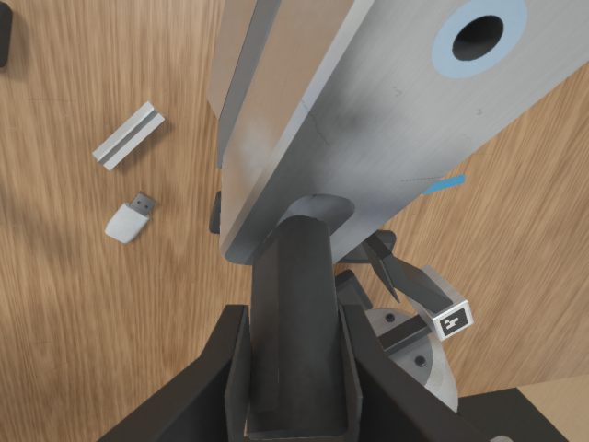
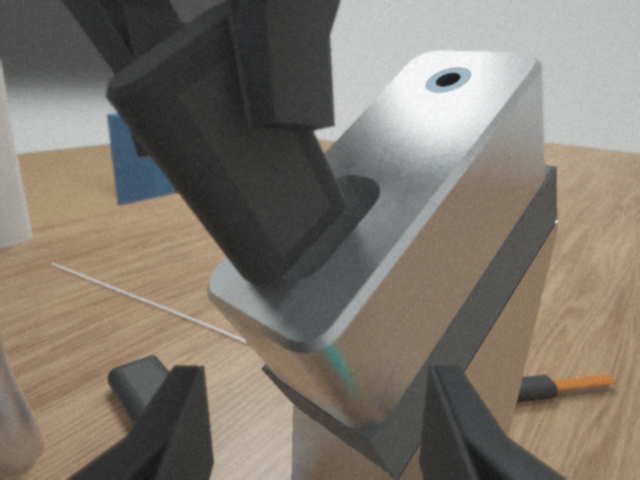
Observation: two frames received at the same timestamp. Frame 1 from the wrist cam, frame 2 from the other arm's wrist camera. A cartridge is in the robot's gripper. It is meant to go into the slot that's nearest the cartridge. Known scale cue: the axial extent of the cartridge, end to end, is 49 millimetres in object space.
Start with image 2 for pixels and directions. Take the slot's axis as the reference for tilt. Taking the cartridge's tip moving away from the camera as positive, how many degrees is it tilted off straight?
-3°
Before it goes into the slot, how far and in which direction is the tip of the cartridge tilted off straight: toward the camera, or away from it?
3° toward the camera
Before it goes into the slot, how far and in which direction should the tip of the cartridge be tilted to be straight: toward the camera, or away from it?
3° away from the camera
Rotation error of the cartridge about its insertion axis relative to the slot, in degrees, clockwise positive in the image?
+3
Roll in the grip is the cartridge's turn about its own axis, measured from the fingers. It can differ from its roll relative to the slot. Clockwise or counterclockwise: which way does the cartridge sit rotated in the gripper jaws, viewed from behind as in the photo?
Clockwise
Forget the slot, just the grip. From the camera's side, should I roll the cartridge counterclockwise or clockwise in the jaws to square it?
counterclockwise
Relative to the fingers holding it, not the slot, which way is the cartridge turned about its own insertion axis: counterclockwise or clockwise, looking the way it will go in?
Clockwise
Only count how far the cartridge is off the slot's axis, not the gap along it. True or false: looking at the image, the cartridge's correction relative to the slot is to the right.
True
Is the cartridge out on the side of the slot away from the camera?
No
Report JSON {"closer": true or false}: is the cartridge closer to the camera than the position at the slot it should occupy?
{"closer": true}
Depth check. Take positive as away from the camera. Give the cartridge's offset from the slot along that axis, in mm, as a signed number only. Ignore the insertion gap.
-1.3
